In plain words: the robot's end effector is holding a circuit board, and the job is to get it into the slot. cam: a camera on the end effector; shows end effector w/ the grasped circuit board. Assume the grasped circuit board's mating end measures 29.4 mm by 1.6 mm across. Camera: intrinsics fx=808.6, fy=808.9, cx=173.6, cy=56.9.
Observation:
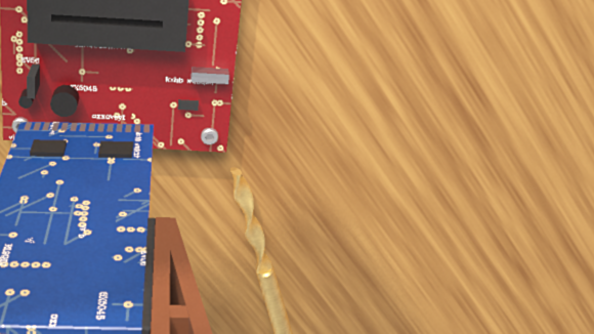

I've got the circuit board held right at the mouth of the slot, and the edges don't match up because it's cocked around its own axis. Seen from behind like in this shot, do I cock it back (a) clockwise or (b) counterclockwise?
a

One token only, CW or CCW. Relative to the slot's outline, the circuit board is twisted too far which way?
CCW

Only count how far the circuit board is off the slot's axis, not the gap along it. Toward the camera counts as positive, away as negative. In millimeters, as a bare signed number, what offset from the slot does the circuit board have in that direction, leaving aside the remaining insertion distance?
-8.4

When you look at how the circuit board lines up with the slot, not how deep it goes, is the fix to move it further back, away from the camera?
No
